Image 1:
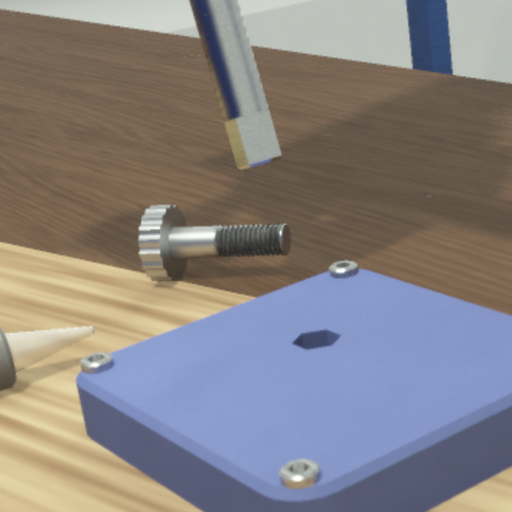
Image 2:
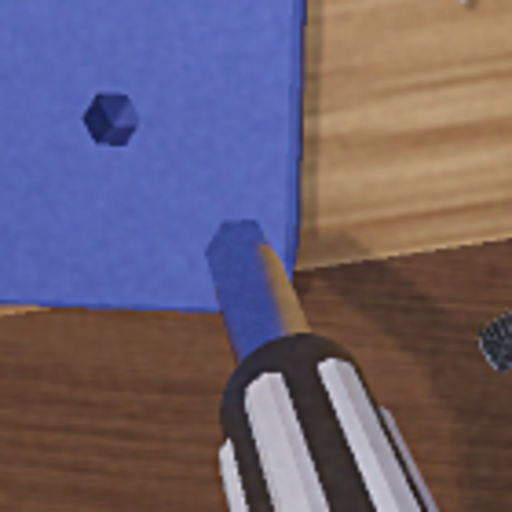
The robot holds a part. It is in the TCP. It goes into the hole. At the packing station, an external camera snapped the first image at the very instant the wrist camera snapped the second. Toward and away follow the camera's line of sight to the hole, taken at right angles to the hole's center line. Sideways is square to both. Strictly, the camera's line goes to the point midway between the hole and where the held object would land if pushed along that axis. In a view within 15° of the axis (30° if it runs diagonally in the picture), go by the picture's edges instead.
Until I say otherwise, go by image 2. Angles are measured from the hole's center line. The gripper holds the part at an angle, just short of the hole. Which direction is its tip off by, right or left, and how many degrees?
Left, 14.3 degrees
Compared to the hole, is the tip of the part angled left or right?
Left.
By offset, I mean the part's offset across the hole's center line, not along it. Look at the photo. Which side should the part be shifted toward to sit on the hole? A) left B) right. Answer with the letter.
A
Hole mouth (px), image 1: (316, 339)
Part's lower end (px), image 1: (260, 164)
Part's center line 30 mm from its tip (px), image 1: (218, 17)
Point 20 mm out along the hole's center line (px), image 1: (303, 240)
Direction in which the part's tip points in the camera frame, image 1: [0.27, 0.96, 0.12]
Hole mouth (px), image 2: (111, 119)
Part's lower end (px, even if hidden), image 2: (238, 247)
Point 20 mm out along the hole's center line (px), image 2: (78, 157)
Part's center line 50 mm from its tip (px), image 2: (306, 441)
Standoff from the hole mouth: 29 mm
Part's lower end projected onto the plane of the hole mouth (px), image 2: (263, 180)
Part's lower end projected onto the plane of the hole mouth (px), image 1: (279, 297)
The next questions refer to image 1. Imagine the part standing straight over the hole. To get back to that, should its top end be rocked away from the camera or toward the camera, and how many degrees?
Toward the camera, 13.9 degrees.
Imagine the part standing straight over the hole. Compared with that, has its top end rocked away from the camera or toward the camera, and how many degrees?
Away from the camera, 13.9 degrees.
